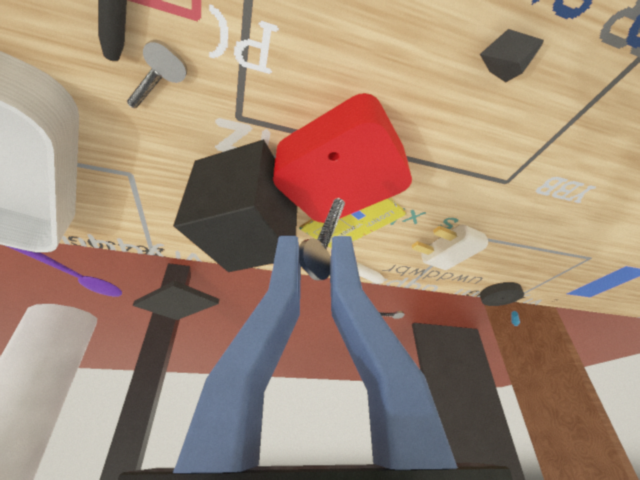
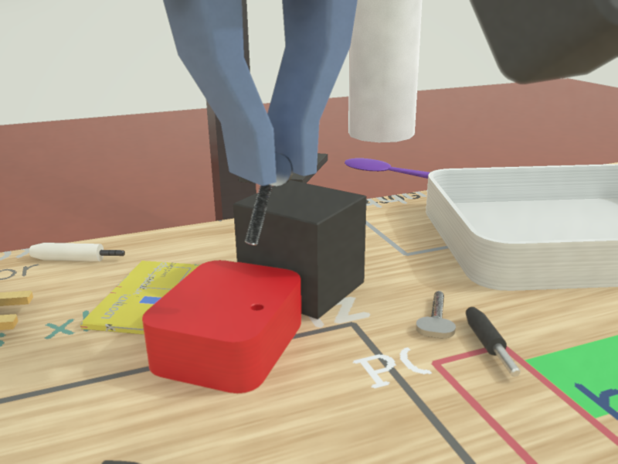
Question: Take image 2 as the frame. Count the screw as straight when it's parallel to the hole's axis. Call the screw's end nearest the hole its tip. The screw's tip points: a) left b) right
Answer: a

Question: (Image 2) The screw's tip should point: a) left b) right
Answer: b

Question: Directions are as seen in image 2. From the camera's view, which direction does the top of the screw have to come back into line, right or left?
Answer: Left

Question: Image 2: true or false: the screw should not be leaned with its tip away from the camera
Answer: false

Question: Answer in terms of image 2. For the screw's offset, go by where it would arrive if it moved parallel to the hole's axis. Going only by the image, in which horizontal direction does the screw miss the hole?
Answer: Leftward

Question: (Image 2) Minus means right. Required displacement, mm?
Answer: -1.1 mm
